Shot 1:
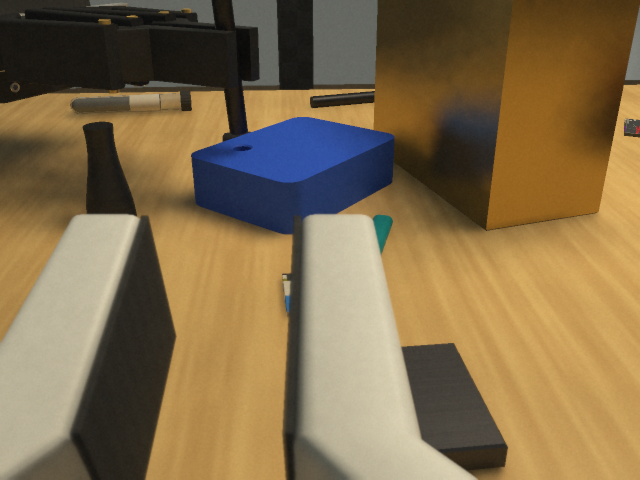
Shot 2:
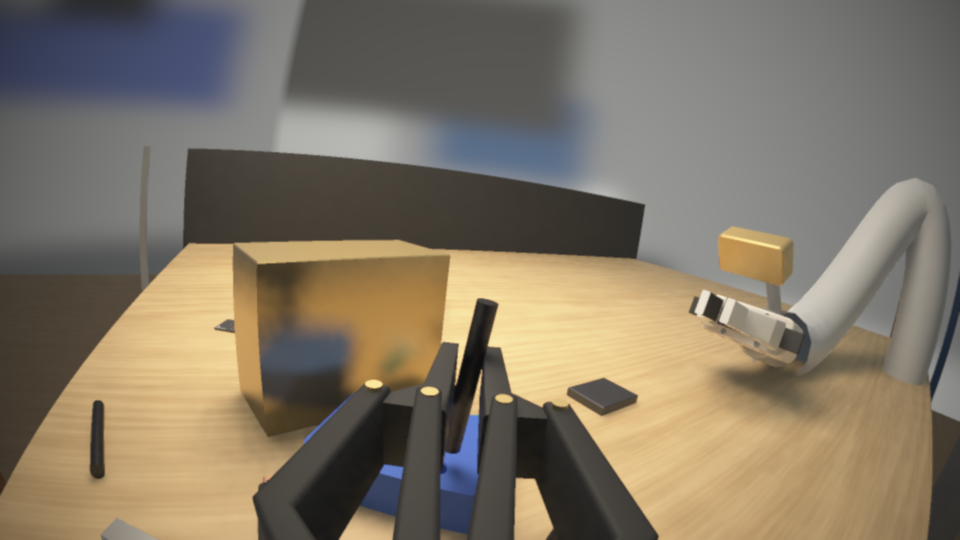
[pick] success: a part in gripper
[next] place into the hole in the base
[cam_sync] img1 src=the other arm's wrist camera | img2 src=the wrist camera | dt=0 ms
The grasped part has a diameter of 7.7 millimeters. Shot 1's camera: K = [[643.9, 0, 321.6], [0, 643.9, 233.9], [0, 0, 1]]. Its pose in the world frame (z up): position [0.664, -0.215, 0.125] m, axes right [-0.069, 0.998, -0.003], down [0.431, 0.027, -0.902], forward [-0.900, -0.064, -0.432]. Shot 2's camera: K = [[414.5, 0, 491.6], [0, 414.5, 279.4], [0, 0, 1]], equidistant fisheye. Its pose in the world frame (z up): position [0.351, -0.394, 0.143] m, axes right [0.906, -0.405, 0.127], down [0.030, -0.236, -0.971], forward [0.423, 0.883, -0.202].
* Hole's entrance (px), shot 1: (241, 147)
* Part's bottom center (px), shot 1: (238, 131)
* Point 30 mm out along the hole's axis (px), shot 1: (237, 78)
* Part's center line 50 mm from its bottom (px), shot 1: (222, 9)
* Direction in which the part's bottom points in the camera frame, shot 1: [0.05, 0.85, 0.52]
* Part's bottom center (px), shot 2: (450, 448)
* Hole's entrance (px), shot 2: (437, 467)
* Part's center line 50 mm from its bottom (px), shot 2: (480, 332)
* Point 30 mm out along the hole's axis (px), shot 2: (442, 403)
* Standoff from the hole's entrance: 8.8 mm
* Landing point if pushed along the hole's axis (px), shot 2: (449, 465)
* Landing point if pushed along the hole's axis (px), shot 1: (240, 151)
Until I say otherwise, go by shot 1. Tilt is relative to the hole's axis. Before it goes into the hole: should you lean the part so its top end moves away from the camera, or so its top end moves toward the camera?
away
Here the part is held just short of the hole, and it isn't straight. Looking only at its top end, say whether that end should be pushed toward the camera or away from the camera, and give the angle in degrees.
Away from the camera, 5.4°
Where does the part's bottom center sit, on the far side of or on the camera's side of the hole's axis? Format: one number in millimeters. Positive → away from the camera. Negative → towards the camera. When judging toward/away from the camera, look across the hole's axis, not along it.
-5.0
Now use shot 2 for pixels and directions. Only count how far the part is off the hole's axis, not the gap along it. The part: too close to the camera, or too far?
Too far
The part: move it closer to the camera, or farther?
Closer
